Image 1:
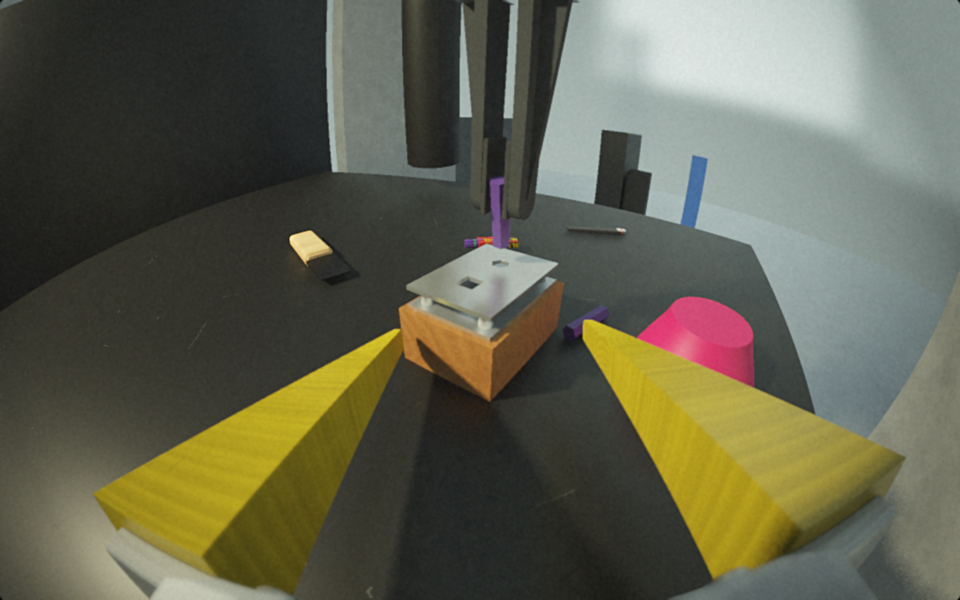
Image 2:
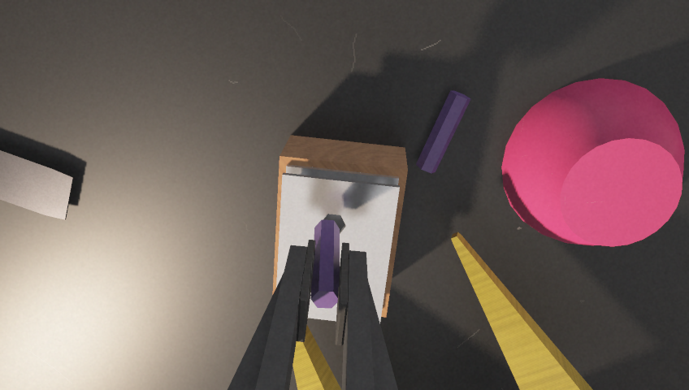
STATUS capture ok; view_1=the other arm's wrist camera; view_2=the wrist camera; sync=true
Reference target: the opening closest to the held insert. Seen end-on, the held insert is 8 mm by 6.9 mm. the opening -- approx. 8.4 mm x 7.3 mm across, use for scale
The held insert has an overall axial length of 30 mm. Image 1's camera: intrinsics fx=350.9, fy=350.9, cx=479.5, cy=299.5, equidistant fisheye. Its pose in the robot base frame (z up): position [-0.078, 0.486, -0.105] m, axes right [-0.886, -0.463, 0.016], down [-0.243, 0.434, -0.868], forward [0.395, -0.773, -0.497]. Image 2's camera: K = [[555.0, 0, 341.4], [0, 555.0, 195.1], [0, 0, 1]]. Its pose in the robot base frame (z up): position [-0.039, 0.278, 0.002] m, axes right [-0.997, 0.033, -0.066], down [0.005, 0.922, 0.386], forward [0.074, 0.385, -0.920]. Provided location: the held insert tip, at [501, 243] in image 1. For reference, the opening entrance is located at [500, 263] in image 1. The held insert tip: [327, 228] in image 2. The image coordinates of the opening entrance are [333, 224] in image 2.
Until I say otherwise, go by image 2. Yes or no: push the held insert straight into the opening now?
No. Swing the held insert's tail end 7° left and 14° towards the camera, pivoting on its tip. Move the held insert 2 mm right and 2 mm away from the camera. Then guide it straight in.
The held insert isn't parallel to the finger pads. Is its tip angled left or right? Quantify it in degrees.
Left, 3°
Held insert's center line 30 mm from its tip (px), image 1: [499, 180]
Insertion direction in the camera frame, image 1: [-0.02, 0.87, 0.50]
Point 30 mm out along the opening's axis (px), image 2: [324, 270]
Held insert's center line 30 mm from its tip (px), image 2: [325, 299]
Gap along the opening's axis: 8 mm
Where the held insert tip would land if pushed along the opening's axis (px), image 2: [329, 217]
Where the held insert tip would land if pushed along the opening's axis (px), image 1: [500, 260]
